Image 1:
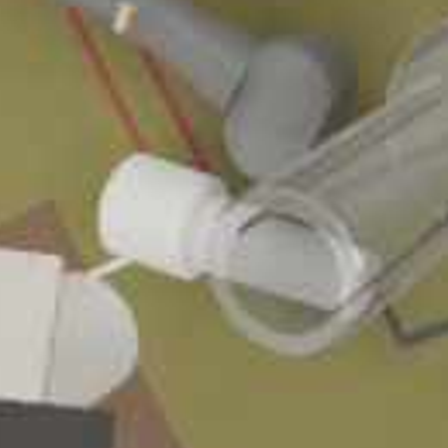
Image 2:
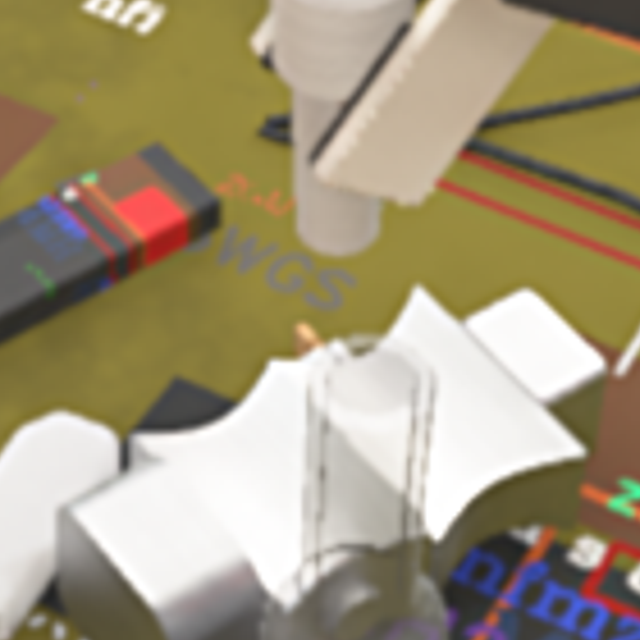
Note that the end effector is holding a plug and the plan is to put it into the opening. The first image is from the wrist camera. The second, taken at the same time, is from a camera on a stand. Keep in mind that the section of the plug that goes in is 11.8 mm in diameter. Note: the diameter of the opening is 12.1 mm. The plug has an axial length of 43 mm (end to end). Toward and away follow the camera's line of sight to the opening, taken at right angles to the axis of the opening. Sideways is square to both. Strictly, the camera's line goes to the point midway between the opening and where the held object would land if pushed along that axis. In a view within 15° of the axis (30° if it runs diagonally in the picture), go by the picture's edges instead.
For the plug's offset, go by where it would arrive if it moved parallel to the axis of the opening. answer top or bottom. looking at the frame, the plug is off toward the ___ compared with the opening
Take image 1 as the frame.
top
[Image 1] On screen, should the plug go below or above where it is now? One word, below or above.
below
